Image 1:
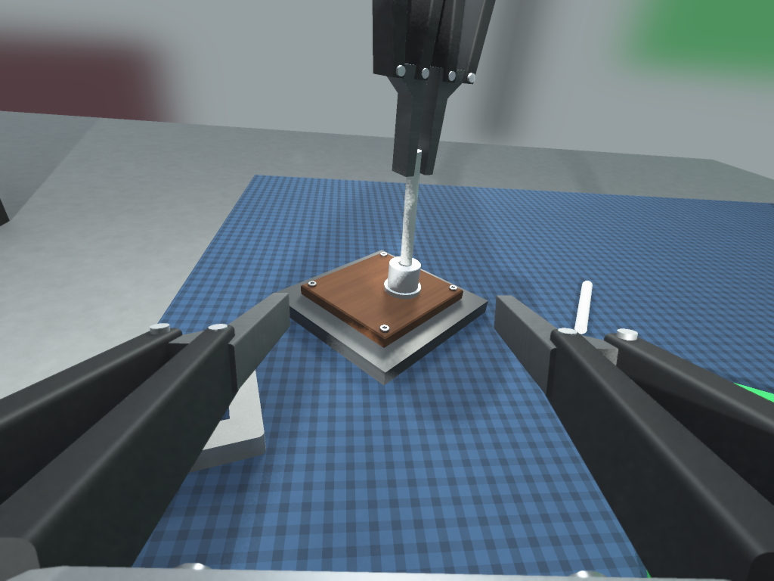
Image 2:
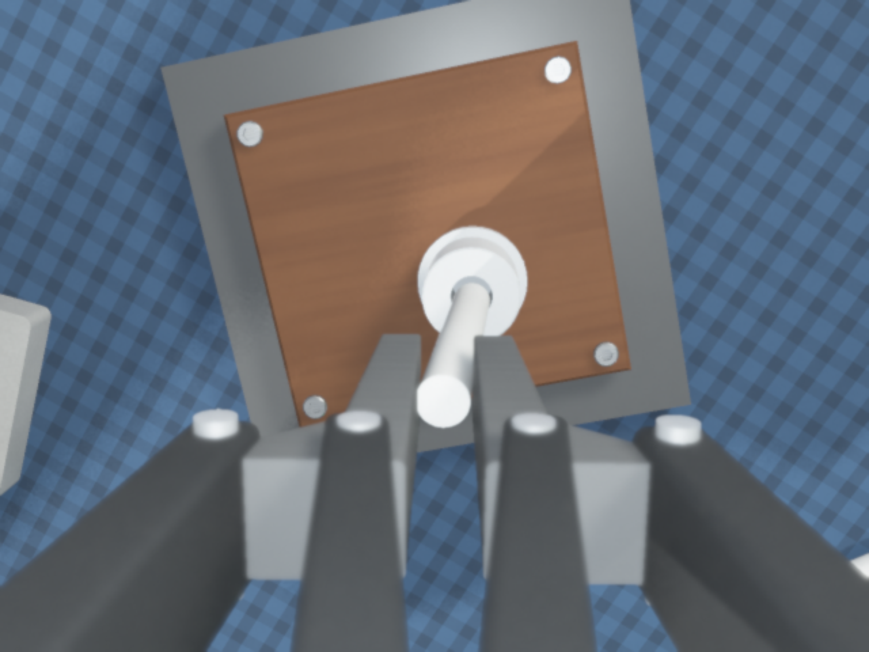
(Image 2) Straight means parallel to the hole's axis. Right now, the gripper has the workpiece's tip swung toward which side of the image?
Right
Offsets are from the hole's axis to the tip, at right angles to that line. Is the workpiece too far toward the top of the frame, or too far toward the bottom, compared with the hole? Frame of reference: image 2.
Too far toward the bottom
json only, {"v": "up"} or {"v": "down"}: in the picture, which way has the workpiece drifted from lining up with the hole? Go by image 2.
{"v": "down"}
